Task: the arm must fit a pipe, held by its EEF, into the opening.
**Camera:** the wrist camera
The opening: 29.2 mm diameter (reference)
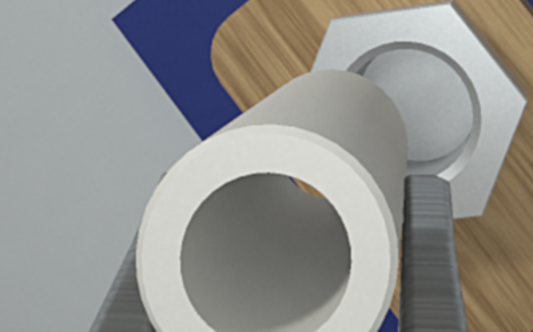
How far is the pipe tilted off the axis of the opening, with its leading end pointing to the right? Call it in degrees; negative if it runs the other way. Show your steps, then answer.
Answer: Leading end at (330, 147)
50 mm back along its center line: (290, 216)
If it were straight, that would be at (240, 237)
The difference has a component of 48.9 px to the right
At about 7.92 px/mm, that's 48.9 / 7.92 = 6.2 mm
Its tail end leans asin(6.2 / 50) = 7° that way, so its leading end points to the left
Answer: -7
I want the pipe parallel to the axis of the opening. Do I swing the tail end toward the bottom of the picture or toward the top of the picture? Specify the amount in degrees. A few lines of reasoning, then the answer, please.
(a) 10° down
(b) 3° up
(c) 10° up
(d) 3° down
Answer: Leading end at (330, 147)
50 mm back along its center line: (290, 216)
If it were straight, that would be at (240, 237)
The difference has a component of 21.8 px toward the top of the picture
At about 8.19 px/mm, that's 21.8 / 8.19 = 2.7 mm
Its tail end leans asin(2.7 / 50) = 3° that way, so its leading end points toward the bottom of the picture
Answer: d
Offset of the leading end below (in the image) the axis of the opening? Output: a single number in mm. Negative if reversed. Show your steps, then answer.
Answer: Leading end at (330, 147), opening at (405, 117)
Gap along the axis ≈ 40.8 mm
Pushed straight in, it lands at (371, 106)
Its miss has a component of 9.8 px toward the top of the picture
Scale that way ≈ 4.57 px/mm
Offset = 9.8 / 4.57 = 2.1 mm
Answer: -2.1
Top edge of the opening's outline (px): (405, 50)
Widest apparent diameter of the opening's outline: 135 px
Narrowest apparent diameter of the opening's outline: 130 px
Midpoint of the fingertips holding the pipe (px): (307, 182)
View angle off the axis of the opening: 13°
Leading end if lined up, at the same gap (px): (372, 161)
